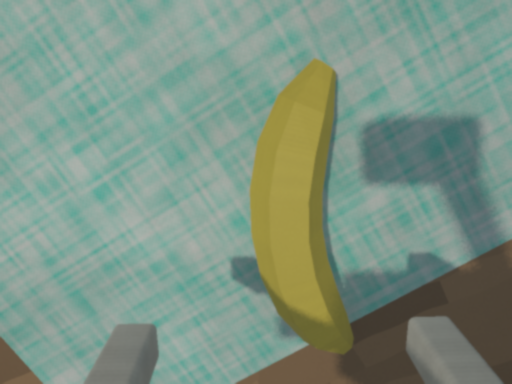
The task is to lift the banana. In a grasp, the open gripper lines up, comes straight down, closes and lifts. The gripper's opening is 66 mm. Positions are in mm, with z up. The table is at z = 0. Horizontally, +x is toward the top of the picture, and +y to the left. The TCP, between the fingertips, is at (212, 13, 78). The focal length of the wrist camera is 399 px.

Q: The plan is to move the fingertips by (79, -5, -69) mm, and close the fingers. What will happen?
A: The fingers miss it, and close on air.
